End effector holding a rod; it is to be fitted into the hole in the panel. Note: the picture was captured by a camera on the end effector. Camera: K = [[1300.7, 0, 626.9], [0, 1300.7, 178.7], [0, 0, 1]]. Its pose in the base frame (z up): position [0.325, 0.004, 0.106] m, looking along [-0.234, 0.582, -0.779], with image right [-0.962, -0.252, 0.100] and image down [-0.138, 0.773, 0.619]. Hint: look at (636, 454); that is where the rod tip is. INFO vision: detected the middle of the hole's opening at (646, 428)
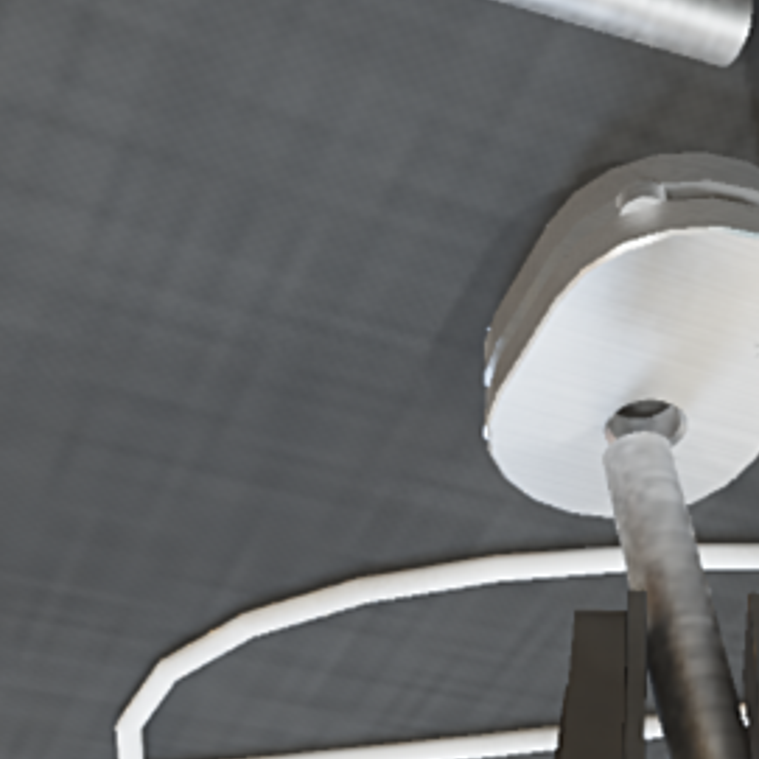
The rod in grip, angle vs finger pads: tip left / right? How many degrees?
left, 12.1 degrees
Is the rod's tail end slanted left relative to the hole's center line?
no
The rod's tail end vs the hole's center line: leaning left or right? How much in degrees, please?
right, 4.9 degrees
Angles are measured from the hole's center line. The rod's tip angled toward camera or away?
toward
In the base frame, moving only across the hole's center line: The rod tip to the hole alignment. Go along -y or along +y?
-y
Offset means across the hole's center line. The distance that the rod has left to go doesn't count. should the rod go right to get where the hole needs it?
yes
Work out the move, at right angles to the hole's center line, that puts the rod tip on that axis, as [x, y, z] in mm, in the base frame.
[-1.0, -1.3, 0.0]
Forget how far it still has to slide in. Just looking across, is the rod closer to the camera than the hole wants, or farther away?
farther away
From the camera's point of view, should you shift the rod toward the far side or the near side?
The near side
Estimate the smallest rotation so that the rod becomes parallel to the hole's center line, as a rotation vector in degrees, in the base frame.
[1, 5, 0]
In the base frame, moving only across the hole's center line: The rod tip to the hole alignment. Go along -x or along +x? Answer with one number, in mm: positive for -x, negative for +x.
1.0
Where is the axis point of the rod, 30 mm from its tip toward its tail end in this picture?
(700, 717)
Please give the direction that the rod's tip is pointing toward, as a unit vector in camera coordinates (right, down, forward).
[-0.19, -0.64, 0.75]
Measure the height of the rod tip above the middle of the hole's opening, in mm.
2.7 mm
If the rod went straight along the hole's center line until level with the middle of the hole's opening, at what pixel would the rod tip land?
(634, 435)
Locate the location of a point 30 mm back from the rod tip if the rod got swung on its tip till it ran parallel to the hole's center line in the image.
(671, 715)
